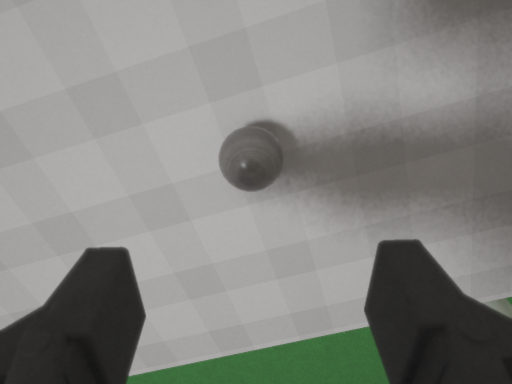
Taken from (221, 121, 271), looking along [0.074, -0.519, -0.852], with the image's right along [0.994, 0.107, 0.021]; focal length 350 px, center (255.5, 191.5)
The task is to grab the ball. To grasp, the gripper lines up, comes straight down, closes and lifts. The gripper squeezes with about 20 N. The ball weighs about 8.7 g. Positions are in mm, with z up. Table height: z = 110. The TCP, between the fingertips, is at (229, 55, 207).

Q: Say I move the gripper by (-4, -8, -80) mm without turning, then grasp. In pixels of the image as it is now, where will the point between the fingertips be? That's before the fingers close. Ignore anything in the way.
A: (240, 164)

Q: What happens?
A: It's held firmly, and lifts cleanly.

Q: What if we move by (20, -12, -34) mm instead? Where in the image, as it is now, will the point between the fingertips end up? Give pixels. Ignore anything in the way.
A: (305, 238)

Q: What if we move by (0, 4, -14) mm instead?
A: (255, 234)

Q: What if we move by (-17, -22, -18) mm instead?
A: (194, 287)

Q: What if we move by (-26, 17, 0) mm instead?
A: (146, 219)

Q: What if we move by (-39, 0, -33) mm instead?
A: (133, 199)

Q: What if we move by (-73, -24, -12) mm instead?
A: (7, 293)

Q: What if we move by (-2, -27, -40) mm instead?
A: (239, 255)

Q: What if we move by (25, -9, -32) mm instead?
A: (321, 237)
